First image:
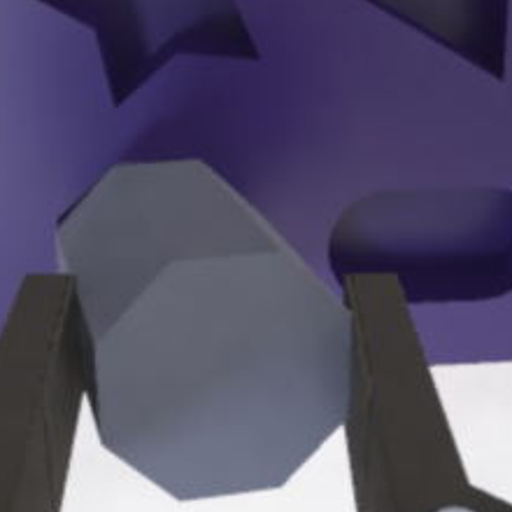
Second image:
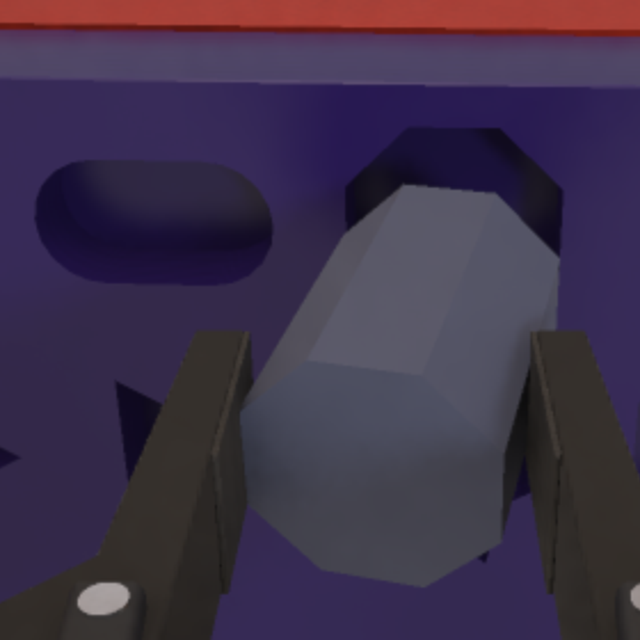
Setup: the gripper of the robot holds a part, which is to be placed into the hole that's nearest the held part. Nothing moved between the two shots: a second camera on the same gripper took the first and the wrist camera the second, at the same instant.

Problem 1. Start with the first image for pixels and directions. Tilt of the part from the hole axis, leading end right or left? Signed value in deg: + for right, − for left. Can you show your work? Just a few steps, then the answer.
Leading end at [160, 262]
30 mm back along its center line: [199, 330]
If it were straight, that would be at [162, 349]
The difference has a component of 37.5 px right
At about 6.92 px/mm, that's 37.5 / 6.92 = 5.4 mm
Its rear end leans asin(5.4 / 30) = 10° that way, so its leading end points left
=> -10
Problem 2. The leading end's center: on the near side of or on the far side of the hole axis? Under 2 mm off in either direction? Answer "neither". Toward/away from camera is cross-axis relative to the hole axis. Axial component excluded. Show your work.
The first image: leading end at [160, 262], hole at [159, 255]
The second image: leading end at [449, 286], hole at [453, 230]
Let g be the gap along the axis, d the offset away from the first image's camera, and s the offset to the right in the first image
s ≈ 0.1 mm
In the first image it looks 1.3 mm out along the axis: 0.41 g + 0.91 d = 1.3
In the second image it looks 8.9 mm out along the axis: 0.41 g - 0.91 d + 0.04 s = 8.9
Solving: g = 12.4 mm, d = -4.2 mm
=> Near side
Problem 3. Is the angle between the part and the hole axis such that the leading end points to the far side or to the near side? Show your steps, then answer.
Leading end at [160, 262]
30 mm back along its center line: [199, 330]
If it were straight, that would be at [162, 349]
The difference has a component of 16.5 px to the near side
At about 6.11 px/mm, that's 16.5 / 6.11 = 2.7 mm
Its rear end leans asin(2.7 / 30) = 5° that way, so its leading end points to the far side
=> Far side
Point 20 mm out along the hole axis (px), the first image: [160, 305]
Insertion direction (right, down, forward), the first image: [-0.06, -0.38, 0.92]
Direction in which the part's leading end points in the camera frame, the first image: [-0.24, -0.29, 0.93]
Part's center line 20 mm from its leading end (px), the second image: [419, 356]
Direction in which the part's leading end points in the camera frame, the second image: [0.24, -0.50, 0.83]
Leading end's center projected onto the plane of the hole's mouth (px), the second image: [451, 253]
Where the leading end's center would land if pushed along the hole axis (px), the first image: [160, 233]
